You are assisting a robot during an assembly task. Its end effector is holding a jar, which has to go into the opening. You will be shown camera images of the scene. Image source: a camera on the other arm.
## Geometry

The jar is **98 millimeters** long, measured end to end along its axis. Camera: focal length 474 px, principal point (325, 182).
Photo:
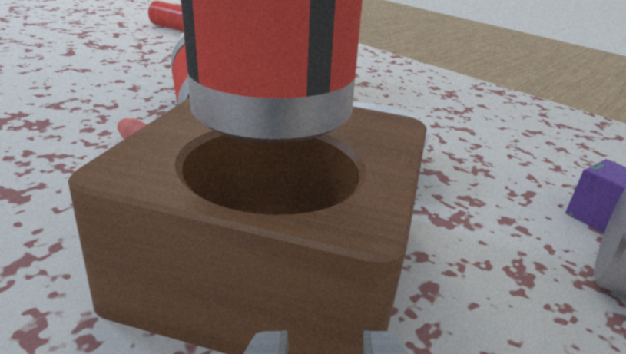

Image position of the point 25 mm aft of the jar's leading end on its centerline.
(273, 25)

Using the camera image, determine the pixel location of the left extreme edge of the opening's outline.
(183, 156)

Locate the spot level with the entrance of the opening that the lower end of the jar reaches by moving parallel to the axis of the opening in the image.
(270, 164)

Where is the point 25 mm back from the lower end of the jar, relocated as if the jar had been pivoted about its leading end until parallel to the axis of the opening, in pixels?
(276, 25)

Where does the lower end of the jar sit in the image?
(272, 111)

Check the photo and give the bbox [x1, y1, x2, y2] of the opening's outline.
[182, 125, 360, 210]

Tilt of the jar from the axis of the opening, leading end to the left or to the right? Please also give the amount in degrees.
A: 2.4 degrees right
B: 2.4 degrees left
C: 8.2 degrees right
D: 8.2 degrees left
A

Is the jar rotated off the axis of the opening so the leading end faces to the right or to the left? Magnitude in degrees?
right, 2.4 degrees

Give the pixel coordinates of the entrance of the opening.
(273, 161)

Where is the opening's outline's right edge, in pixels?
(359, 166)

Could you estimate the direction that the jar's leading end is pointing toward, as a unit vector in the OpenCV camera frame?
[-0.06, 0.86, 0.50]

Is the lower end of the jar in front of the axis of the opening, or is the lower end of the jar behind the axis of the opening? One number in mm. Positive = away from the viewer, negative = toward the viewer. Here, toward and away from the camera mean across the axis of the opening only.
-2

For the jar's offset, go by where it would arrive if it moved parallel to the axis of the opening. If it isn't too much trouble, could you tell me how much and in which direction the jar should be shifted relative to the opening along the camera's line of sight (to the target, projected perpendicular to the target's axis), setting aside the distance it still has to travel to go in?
2 mm away from the camera
